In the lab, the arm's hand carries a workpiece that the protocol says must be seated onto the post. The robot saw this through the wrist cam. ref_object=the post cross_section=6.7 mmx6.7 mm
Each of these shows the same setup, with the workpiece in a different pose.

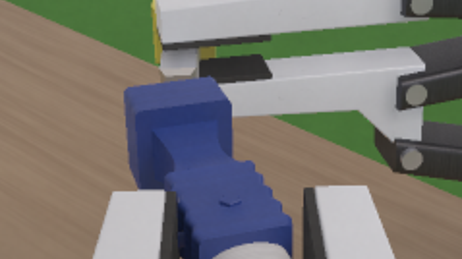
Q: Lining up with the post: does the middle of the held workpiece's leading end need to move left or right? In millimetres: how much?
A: right, 0.5 mm

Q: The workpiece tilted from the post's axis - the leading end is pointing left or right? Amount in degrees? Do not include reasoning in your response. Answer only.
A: left, 15 degrees

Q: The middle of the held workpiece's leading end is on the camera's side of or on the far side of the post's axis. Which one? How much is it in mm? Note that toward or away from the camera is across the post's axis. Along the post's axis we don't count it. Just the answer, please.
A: camera's side, 2.2 mm

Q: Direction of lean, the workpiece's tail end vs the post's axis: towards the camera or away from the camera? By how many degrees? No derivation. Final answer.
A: towards, 3 degrees
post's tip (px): (178, 87)
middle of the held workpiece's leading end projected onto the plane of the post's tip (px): (176, 75)

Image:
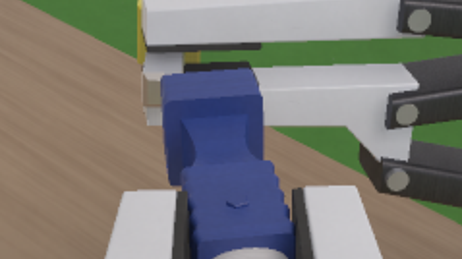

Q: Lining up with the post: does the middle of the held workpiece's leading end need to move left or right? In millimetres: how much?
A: left, 8.1 mm

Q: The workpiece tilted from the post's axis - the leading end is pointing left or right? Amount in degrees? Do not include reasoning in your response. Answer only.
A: left, 7 degrees

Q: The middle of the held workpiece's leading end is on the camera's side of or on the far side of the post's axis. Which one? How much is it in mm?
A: camera's side, 2.3 mm

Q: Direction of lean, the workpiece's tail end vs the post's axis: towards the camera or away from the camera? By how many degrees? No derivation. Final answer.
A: 0 degrees
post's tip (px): (161, 92)
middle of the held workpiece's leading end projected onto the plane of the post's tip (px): (208, 84)

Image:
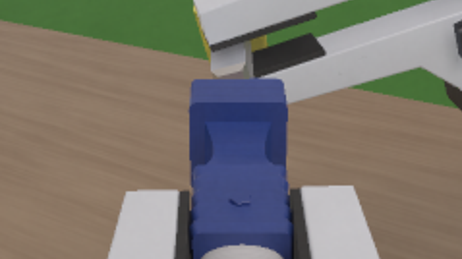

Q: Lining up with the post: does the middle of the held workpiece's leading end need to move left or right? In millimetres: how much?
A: left, 0.5 mm

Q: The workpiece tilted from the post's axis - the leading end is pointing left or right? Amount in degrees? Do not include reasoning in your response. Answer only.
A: 0 degrees

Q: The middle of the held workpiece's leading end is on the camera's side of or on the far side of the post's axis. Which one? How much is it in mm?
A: camera's side, 1.6 mm

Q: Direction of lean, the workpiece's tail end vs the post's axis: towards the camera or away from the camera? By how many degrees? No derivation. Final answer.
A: towards, 2 degrees
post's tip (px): (233, 84)
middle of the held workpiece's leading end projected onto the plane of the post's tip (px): (235, 76)

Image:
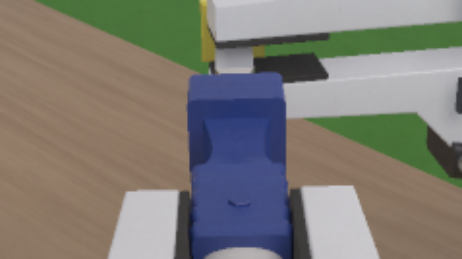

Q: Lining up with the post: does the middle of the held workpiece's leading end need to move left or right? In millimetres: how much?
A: 0.0 mm

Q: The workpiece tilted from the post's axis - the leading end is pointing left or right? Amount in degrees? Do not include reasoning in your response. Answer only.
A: 0 degrees

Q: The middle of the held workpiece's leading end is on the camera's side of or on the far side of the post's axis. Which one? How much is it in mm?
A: 0.0 mm

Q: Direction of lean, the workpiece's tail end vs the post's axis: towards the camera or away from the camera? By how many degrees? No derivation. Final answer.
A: 0 degrees
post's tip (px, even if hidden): (235, 87)
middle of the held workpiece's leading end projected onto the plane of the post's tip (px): (235, 87)

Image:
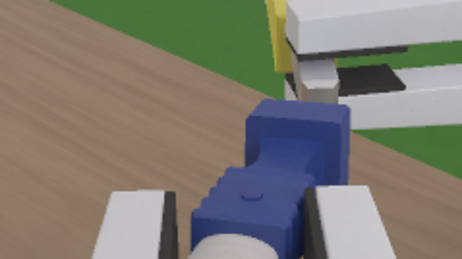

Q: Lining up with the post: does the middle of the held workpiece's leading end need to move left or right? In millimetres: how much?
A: right, 4.2 mm

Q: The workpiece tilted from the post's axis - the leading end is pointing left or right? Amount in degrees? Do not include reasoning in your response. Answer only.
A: right, 14 degrees

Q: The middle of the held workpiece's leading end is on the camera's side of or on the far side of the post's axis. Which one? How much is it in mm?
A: far side, 0.4 mm

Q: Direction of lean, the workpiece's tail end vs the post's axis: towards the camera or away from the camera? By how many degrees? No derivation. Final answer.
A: towards, 12 degrees
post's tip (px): (320, 99)
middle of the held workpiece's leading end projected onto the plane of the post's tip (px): (297, 106)

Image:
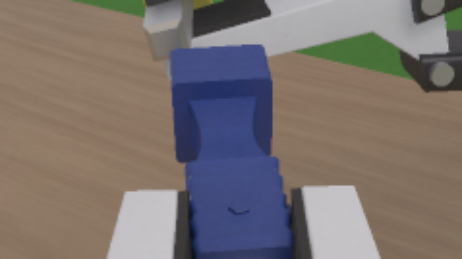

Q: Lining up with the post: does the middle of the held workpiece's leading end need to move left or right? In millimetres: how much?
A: left, 8.7 mm

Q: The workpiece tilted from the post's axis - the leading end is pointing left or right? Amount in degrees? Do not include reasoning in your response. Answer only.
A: left, 5 degrees

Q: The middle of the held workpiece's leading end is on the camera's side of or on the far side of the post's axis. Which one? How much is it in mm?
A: far side, 2.5 mm

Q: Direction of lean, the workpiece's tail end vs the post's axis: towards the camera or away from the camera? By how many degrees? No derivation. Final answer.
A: away, 7 degrees
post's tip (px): (167, 42)
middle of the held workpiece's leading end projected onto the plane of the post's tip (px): (217, 58)

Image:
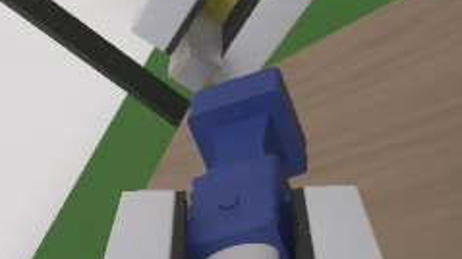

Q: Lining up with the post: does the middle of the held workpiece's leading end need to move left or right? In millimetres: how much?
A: left, 9.3 mm

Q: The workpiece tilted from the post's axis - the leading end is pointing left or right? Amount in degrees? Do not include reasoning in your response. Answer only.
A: right, 3 degrees

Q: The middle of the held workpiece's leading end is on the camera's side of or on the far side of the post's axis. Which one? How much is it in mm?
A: far side, 4.4 mm

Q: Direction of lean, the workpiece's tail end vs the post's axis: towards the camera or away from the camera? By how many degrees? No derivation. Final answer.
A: towards, 1 degree
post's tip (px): (194, 73)
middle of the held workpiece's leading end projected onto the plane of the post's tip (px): (248, 97)

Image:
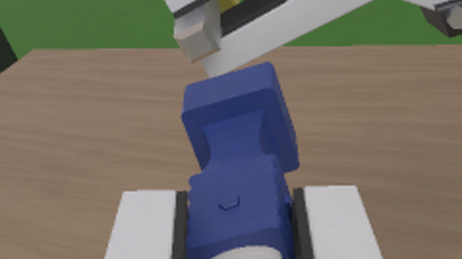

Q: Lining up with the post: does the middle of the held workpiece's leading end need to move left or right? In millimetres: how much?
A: left, 7.7 mm

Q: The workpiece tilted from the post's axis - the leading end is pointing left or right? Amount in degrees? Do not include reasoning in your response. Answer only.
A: right, 1 degree

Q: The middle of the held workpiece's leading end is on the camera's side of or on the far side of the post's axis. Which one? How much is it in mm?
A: far side, 1.4 mm

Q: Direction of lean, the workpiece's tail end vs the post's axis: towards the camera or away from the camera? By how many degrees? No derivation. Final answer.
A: away, 1 degree
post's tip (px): (197, 44)
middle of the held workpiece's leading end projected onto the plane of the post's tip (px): (237, 51)
